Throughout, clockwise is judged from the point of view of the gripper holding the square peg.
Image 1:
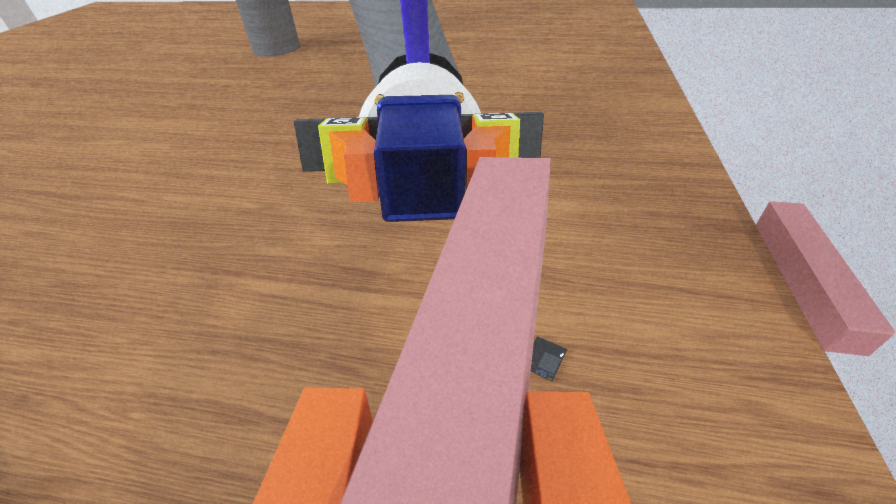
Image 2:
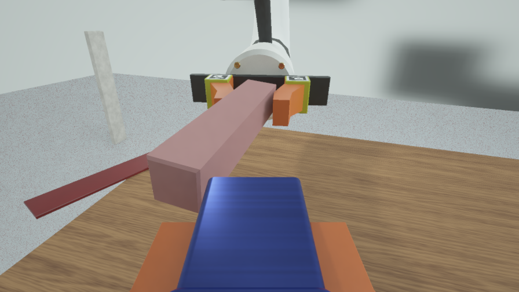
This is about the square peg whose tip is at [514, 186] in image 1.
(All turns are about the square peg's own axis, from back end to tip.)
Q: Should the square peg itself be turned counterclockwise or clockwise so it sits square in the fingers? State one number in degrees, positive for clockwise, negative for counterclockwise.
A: 5

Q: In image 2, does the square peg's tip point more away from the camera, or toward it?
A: toward
